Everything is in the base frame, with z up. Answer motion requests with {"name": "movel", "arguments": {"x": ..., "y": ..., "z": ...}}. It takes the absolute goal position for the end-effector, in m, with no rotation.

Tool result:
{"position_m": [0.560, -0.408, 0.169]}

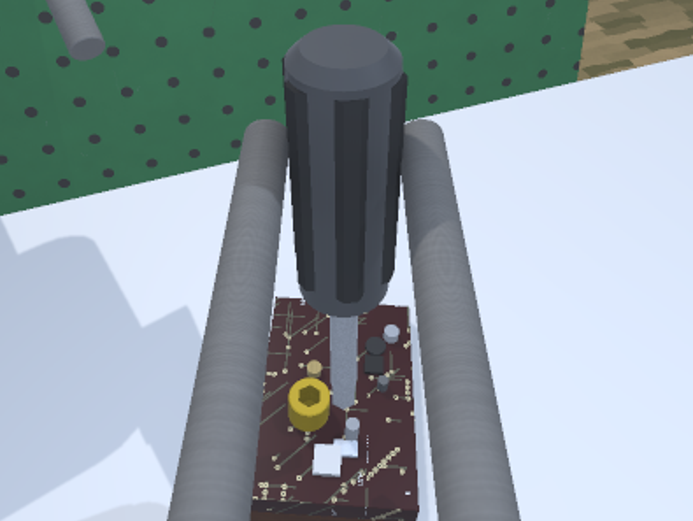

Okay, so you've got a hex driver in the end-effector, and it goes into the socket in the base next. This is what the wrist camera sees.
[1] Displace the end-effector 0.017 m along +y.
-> {"name": "movel", "arguments": {"x": 0.560, "y": -0.391, "z": 0.169}}
